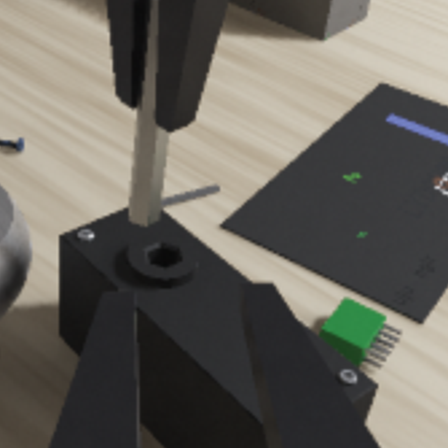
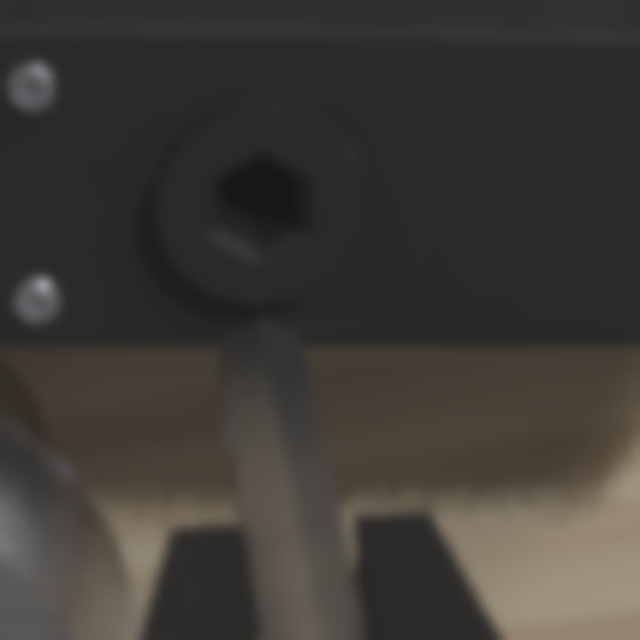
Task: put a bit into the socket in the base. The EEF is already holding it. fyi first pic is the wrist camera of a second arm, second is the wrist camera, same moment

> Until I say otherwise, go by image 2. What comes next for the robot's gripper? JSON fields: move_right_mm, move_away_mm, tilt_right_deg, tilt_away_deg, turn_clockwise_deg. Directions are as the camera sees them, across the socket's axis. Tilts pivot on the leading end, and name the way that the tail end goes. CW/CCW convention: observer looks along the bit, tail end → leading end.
{"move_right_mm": 1.6, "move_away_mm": -7.4, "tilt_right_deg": -2, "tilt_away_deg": 0, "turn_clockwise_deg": 4}
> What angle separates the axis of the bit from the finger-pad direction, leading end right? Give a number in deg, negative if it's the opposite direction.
-2
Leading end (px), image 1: (143, 217)
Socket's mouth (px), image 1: (163, 254)
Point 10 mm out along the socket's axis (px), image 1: (165, 225)
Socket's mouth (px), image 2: (260, 208)
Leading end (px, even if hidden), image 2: (260, 357)
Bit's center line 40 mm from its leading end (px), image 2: (305, 609)
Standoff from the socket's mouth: 16 mm
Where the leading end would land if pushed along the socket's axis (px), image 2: (252, 282)
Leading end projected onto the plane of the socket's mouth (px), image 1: (140, 263)
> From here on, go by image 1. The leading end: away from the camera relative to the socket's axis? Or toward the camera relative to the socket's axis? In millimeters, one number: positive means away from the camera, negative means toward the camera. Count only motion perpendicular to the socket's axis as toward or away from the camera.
-5
